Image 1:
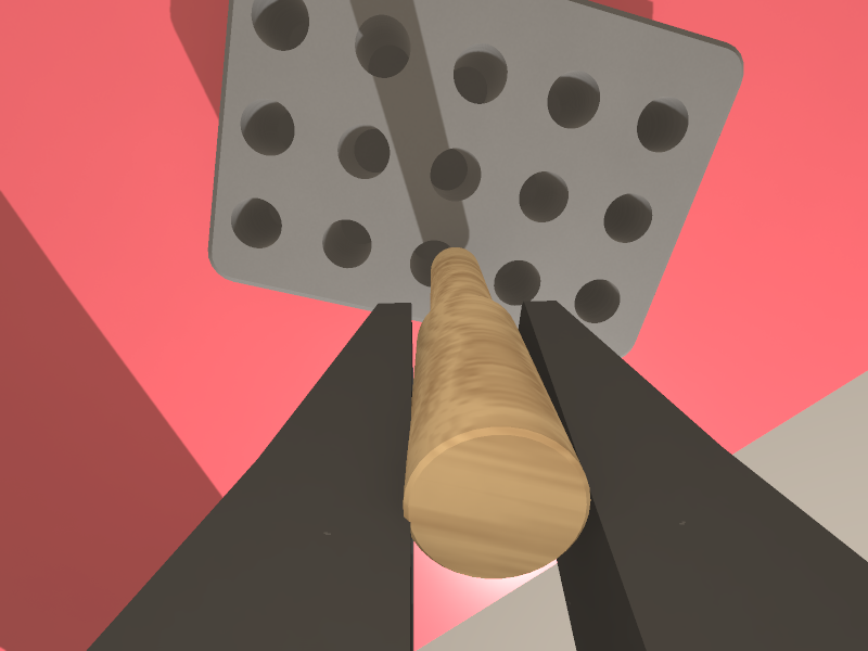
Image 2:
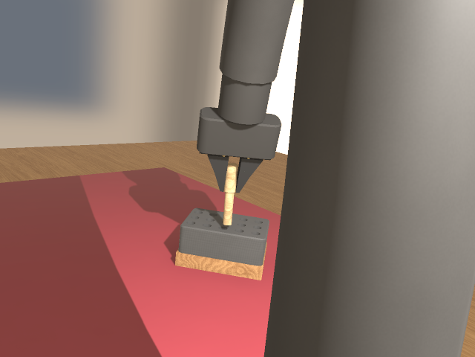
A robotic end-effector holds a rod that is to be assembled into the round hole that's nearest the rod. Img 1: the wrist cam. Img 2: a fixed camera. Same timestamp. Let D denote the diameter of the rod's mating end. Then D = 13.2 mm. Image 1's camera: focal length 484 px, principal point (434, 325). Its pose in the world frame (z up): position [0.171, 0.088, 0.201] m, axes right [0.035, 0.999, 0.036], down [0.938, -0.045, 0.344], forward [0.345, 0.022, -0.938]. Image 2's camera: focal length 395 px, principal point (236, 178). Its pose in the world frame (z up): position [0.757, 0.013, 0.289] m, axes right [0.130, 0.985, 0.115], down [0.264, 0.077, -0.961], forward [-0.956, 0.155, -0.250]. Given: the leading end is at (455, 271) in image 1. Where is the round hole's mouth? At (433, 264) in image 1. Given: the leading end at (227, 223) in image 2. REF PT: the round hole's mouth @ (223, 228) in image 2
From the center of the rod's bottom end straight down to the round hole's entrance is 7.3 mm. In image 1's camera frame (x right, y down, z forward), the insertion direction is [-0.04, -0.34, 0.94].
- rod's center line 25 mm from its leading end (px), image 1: (459, 297)
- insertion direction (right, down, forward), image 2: [-0.12, 0.96, 0.25]
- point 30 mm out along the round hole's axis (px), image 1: (438, 293)
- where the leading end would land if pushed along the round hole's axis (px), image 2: (226, 228)
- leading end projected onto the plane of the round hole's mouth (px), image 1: (453, 265)
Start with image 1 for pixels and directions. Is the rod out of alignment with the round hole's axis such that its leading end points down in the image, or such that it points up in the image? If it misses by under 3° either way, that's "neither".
neither
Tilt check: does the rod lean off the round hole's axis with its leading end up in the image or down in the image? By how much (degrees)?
0.1° up
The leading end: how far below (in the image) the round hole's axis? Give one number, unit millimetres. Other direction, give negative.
+0.3
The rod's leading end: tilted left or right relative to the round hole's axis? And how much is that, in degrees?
2.0° right
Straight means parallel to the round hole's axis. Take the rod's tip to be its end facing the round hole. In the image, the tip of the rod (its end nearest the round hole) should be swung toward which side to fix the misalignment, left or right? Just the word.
left
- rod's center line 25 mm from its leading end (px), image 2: (228, 208)
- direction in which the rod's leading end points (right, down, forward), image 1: [0.00, -0.35, 0.94]
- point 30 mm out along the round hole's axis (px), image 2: (225, 209)
